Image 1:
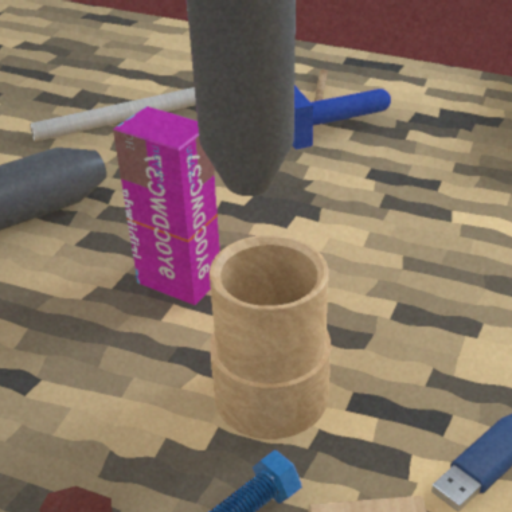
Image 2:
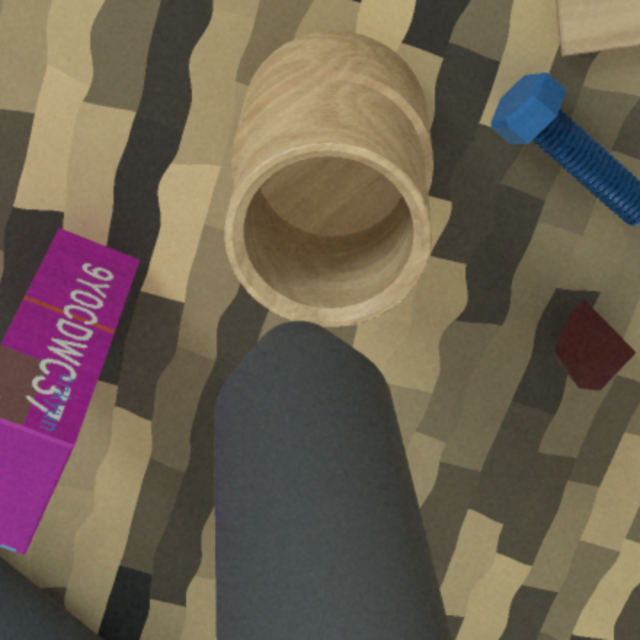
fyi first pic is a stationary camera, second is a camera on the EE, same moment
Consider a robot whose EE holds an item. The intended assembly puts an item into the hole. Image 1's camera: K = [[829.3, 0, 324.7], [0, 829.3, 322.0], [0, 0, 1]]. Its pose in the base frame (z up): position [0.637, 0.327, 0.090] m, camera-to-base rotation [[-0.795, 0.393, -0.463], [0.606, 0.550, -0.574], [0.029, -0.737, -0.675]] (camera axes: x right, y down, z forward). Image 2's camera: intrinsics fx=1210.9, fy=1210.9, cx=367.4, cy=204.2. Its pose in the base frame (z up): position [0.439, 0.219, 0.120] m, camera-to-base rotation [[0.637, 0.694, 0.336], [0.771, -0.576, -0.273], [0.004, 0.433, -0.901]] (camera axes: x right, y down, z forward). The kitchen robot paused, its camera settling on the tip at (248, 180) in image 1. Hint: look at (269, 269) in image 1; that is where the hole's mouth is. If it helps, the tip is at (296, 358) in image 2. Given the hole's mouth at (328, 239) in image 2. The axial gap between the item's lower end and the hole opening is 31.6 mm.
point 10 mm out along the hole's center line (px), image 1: (268, 245)
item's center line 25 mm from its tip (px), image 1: (245, 113)
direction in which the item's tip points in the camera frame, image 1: [-0.04, 0.65, 0.76]
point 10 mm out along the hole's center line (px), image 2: (327, 264)
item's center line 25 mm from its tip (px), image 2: (308, 446)
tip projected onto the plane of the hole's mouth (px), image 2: (304, 269)
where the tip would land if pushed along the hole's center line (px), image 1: (251, 260)
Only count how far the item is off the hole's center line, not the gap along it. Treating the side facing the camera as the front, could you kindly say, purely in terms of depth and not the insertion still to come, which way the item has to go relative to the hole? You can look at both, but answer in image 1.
Toward the front
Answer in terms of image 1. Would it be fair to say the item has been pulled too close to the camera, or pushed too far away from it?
pushed
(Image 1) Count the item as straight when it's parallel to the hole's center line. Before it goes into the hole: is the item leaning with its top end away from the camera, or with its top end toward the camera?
toward
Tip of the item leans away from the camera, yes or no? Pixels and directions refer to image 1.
Yes
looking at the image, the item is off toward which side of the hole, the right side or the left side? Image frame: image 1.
the left side
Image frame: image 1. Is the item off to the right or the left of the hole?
It's off to the left.
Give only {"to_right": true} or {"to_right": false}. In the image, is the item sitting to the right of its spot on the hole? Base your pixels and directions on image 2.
{"to_right": false}
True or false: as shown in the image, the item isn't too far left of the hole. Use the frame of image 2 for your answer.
False
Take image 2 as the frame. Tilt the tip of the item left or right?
Right
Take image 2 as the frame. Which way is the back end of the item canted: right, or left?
It's canted right.
